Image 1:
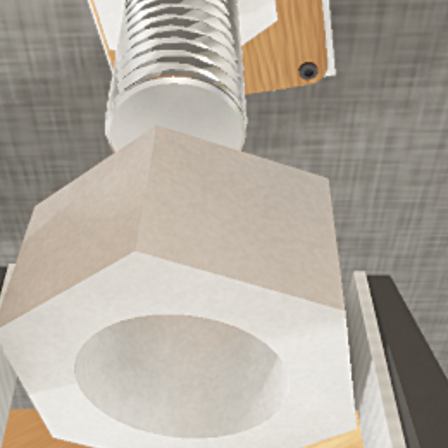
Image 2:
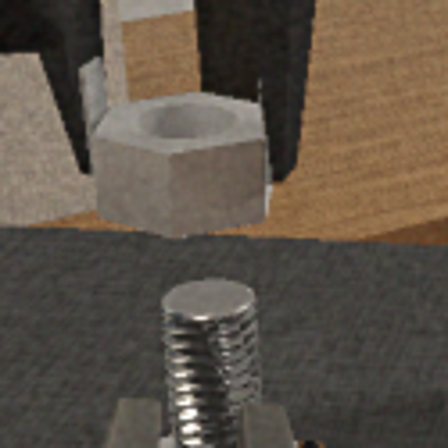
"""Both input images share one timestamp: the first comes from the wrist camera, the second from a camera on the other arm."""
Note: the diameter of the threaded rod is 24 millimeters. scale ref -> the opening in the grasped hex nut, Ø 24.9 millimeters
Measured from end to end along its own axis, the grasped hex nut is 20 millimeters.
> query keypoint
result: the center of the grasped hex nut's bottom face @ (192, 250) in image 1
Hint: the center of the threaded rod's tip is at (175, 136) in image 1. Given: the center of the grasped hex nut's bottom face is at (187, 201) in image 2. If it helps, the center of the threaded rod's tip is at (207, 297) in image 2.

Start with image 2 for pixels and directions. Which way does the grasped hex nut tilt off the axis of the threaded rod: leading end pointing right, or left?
left

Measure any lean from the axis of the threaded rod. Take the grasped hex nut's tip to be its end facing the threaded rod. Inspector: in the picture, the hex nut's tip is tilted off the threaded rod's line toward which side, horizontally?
Left
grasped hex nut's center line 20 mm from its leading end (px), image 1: (181, 379)
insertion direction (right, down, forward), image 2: [0.09, 0.89, 0.45]
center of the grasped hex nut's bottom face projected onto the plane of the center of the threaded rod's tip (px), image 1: (193, 132)
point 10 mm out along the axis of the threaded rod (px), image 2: (204, 259)
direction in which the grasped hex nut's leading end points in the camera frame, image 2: [0.05, 0.86, 0.50]

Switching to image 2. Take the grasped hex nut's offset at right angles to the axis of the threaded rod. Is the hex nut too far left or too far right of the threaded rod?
left

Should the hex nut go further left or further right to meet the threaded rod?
right

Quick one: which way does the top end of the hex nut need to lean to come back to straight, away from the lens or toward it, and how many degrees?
Away from the lens, 3.4°

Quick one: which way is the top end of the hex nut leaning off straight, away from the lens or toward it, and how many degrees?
Toward the lens, 3.4°
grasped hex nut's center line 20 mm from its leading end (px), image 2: (184, 122)
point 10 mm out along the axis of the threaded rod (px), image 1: (174, 178)
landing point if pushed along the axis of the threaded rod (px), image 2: (195, 297)

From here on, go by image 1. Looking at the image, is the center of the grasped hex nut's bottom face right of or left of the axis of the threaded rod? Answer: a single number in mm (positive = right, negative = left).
2.9

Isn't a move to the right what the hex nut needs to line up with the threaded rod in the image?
No
